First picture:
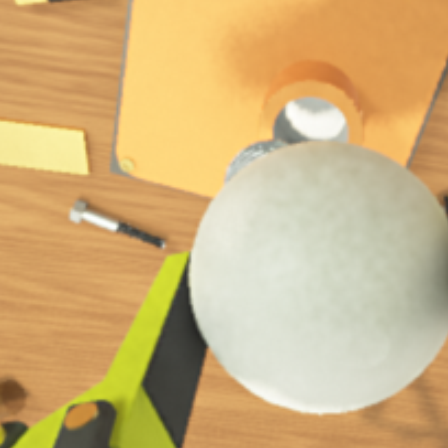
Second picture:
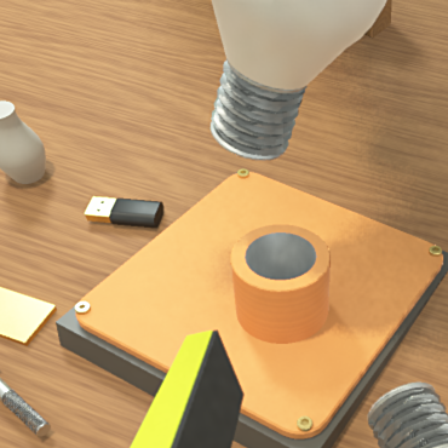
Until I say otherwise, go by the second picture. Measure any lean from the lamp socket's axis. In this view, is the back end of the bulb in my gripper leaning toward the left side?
No
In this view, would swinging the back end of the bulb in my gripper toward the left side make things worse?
No
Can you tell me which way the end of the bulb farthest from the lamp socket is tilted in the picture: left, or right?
Right
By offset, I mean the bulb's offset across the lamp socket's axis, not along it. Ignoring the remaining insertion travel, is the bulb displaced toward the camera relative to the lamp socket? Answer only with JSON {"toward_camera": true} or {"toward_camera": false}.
{"toward_camera": false}
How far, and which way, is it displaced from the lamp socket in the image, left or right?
9.1 mm left
